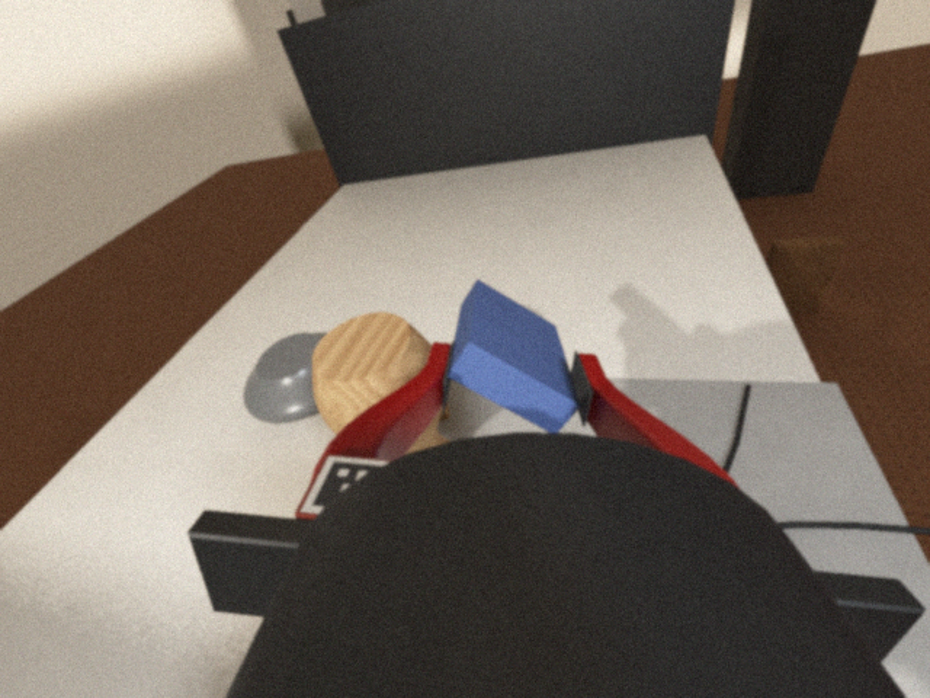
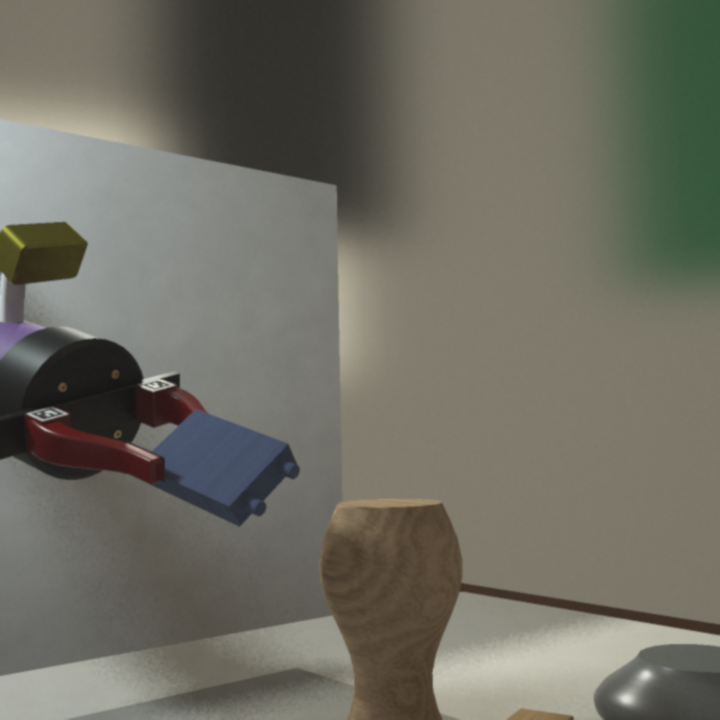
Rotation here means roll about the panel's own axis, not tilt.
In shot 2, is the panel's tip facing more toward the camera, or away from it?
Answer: Toward
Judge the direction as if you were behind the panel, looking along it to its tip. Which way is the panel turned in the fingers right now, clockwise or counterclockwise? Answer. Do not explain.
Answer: Clockwise
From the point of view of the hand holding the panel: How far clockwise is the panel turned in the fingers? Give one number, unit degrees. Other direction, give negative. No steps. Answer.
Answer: 28
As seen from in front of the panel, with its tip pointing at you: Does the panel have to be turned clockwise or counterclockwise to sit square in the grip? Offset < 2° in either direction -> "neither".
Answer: Clockwise
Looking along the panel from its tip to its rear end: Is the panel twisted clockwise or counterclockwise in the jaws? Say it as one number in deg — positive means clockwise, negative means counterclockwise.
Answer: -28
